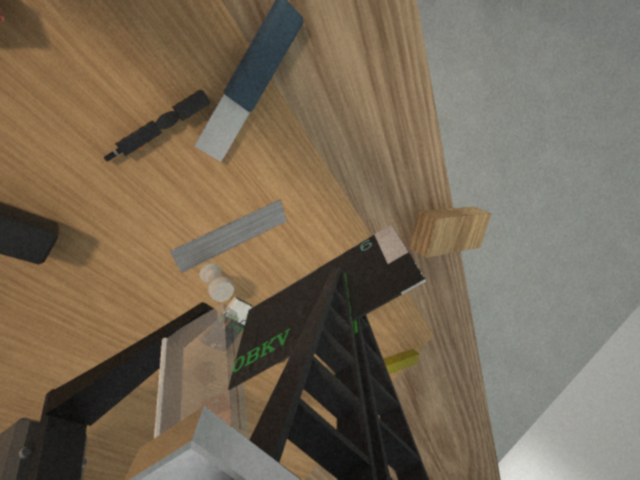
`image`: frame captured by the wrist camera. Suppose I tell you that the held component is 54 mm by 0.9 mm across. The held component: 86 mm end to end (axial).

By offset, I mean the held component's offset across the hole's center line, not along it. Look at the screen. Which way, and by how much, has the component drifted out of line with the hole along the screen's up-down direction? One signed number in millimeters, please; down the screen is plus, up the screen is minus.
-7.1 mm
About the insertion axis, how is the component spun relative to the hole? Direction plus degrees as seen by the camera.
CW 22.4°
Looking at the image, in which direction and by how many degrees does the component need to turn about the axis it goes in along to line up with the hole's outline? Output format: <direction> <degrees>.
counterclockwise 22.4
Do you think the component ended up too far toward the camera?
No
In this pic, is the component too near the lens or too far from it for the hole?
Too far
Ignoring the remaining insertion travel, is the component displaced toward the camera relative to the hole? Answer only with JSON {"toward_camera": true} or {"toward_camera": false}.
{"toward_camera": false}
